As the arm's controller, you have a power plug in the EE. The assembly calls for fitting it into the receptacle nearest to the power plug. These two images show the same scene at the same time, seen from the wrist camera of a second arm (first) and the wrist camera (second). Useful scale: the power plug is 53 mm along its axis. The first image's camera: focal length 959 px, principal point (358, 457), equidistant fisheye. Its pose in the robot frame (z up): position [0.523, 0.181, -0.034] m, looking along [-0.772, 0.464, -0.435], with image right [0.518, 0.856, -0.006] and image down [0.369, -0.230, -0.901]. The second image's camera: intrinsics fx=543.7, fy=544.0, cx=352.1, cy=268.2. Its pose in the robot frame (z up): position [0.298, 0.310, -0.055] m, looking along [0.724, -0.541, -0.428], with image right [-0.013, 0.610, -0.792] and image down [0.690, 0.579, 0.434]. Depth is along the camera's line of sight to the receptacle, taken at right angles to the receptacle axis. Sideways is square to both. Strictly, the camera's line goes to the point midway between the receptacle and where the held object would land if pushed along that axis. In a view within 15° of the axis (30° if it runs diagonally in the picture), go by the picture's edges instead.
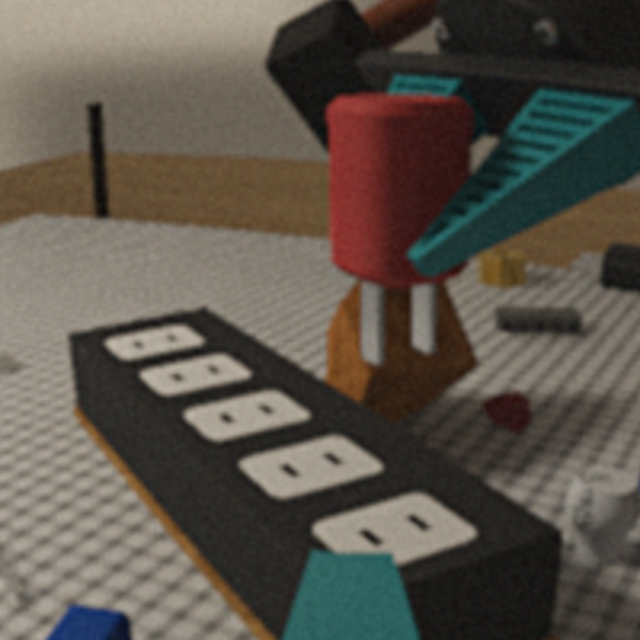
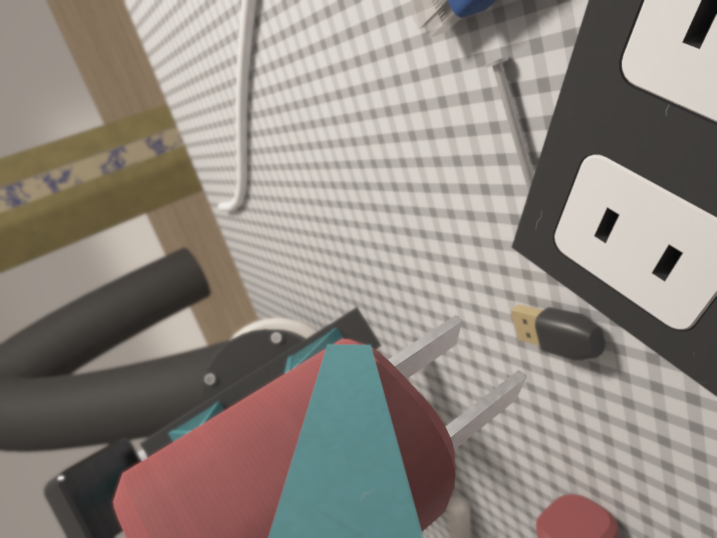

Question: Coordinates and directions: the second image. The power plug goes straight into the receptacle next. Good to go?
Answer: Yes. It's lined up and straight, so slide it straight in.
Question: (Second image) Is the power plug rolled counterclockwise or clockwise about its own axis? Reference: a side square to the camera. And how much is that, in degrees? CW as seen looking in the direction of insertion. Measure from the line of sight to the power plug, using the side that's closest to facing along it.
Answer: 20° counterclockwise
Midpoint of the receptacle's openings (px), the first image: (395, 529)
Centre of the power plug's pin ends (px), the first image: (398, 355)
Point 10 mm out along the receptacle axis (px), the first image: (395, 490)
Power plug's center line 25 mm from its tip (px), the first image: (399, 237)
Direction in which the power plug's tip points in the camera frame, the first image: [0.01, 0.90, 0.43]
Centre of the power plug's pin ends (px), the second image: (487, 355)
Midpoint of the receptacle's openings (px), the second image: (635, 243)
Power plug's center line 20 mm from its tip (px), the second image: (388, 427)
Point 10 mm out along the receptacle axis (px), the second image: (603, 266)
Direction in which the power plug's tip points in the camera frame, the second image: [0.79, -0.43, 0.43]
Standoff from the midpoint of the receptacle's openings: 41.2 mm
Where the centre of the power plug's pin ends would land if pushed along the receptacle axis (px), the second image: (638, 244)
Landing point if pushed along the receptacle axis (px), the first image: (396, 528)
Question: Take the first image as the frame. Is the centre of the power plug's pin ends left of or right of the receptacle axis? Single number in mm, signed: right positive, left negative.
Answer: 0.3
